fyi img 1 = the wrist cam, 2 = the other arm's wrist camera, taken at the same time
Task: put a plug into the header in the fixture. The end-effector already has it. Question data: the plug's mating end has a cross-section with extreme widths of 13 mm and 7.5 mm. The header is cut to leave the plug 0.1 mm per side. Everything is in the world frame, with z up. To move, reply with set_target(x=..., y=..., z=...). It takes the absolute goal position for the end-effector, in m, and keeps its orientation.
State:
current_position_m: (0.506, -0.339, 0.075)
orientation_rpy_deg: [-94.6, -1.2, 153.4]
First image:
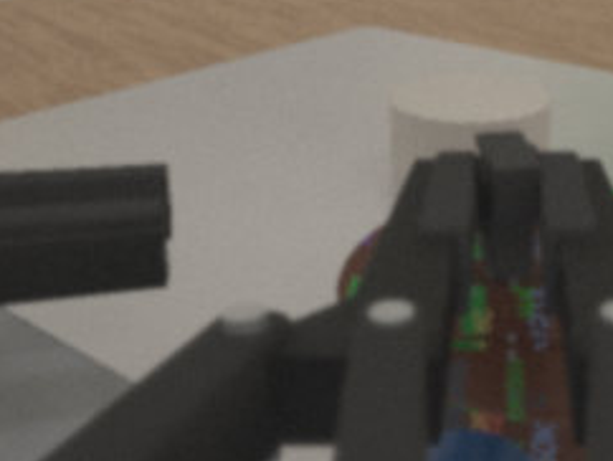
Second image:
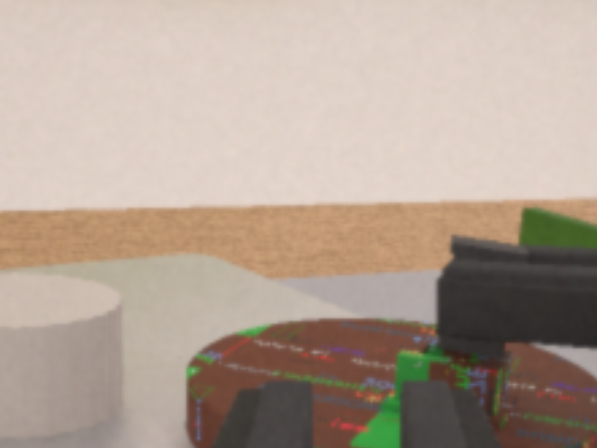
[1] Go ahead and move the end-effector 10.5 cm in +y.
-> set_target(x=0.506, y=-0.234, z=0.075)
